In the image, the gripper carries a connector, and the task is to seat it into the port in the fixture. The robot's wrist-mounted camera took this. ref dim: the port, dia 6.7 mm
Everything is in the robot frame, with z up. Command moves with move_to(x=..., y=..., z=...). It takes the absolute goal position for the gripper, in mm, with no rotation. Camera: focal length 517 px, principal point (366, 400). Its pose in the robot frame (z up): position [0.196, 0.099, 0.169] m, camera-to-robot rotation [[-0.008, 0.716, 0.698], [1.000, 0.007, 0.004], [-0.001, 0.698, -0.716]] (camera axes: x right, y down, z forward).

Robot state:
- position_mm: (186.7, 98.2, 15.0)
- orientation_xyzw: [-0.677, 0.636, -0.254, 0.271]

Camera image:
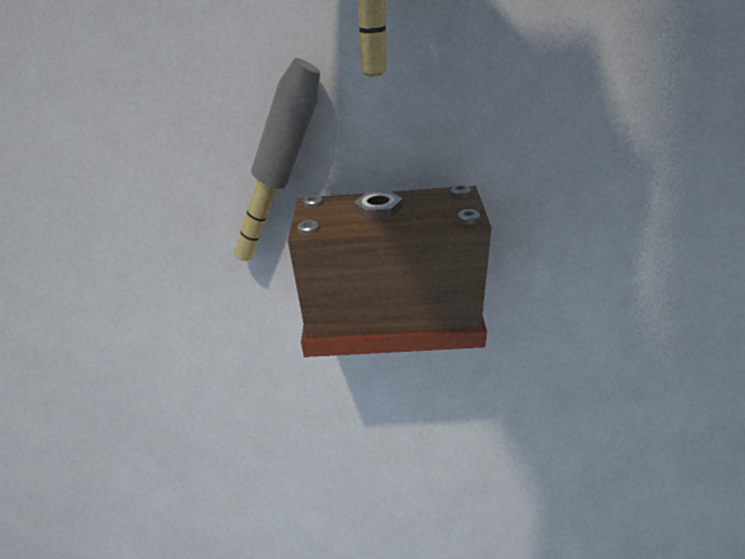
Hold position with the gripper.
move_to(x=186.7, y=98.2, z=15.0)
